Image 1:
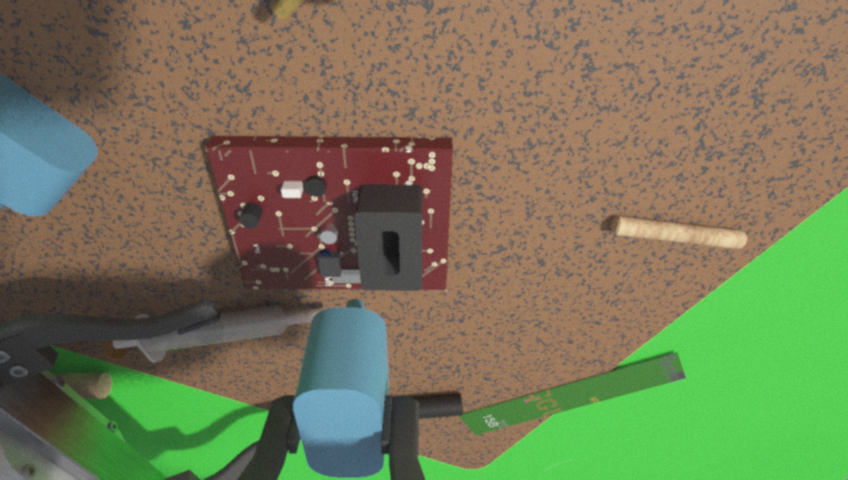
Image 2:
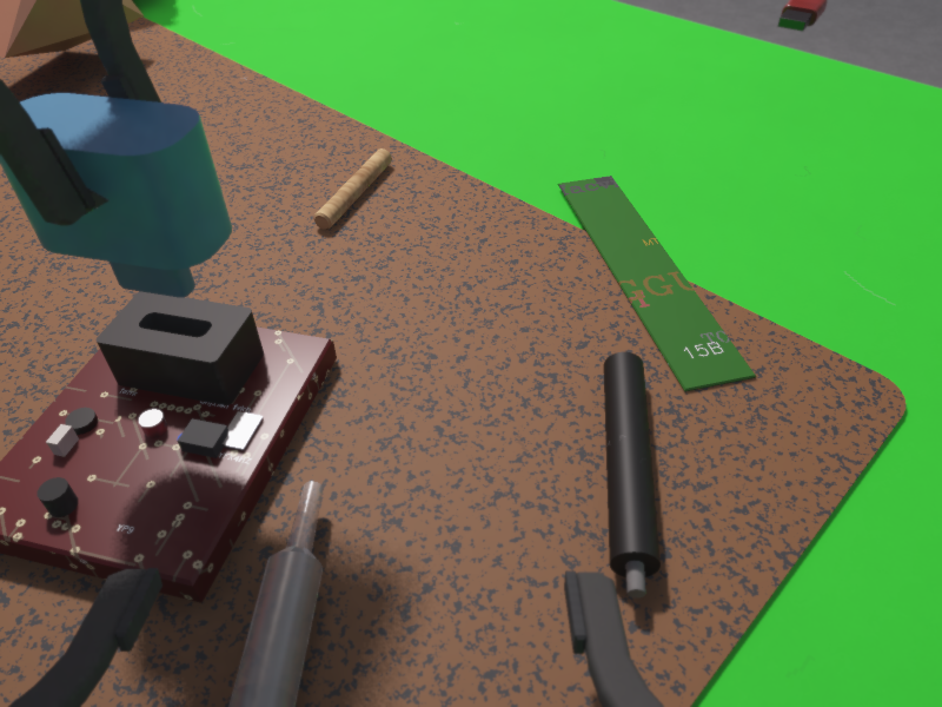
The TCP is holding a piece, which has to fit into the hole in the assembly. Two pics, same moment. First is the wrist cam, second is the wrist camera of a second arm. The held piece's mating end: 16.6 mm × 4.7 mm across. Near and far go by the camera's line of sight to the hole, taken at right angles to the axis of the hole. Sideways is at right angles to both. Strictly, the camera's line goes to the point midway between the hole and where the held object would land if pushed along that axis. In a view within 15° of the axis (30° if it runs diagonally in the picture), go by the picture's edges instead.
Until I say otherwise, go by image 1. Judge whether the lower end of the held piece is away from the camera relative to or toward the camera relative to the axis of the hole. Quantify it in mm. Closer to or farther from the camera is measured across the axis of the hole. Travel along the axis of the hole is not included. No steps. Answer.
Away, 8.5 mm
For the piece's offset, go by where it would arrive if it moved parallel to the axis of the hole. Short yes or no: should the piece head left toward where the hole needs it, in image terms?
No
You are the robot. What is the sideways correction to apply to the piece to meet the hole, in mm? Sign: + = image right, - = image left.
+7.7 mm
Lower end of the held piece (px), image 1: [356, 318]
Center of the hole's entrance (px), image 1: [390, 254]
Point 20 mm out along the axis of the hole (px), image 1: [386, 301]
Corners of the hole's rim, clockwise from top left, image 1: [378, 231], [399, 231], [400, 275], [381, 275]
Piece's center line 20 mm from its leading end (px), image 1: [349, 376]
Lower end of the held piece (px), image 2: [158, 286]
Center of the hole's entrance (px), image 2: [175, 324]
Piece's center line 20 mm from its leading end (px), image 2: [125, 205]
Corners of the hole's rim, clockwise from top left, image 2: [148, 311], [215, 322], [202, 338], [135, 327]
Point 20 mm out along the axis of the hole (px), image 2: [148, 256]
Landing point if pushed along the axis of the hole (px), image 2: [184, 354]
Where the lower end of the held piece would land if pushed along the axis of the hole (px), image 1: [363, 271]
